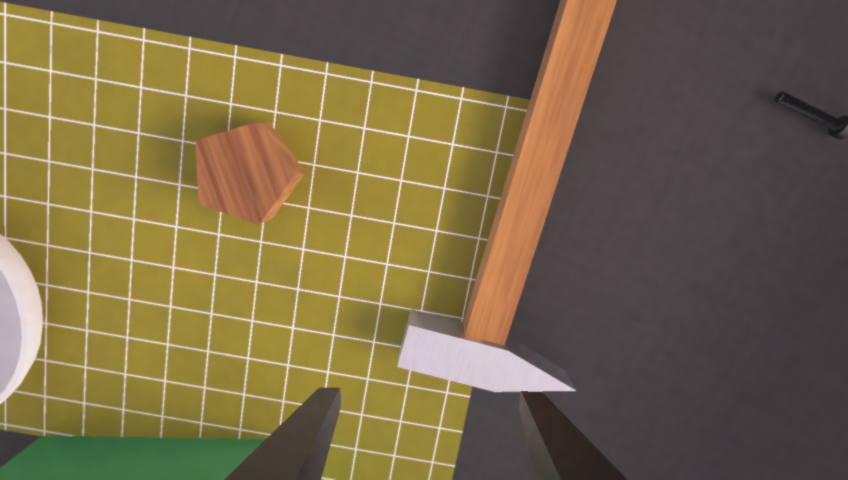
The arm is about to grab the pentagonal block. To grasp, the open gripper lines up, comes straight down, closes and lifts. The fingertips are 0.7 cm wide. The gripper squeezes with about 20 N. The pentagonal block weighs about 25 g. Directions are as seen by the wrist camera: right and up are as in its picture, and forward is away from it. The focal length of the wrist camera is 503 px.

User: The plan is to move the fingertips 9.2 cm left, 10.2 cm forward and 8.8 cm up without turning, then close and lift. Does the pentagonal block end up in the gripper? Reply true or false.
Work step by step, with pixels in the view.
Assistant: Open fingertips: (197, 169) and (307, 171)
Their height above the table: 1.3 cm
Way in: clear.
The fingers overlap it by 1.1 cm from their tips.
Width at the pads: 4.8 cm
Once gripped, the pads press on it head-on.
Weight: about 25 g
Center of mass: (248, 172), 0.2 cm horizontally from the middle of where it's gripped
The pads can hold that.
Answer: true

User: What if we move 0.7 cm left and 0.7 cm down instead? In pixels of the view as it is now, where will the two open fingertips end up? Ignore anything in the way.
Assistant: (318, 417) and (497, 421)

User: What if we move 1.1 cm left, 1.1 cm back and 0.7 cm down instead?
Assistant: (300, 428) and (491, 432)

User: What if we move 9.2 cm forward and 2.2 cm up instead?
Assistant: (370, 295) and (485, 297)

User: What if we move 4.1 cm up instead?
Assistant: (340, 270) and (519, 273)
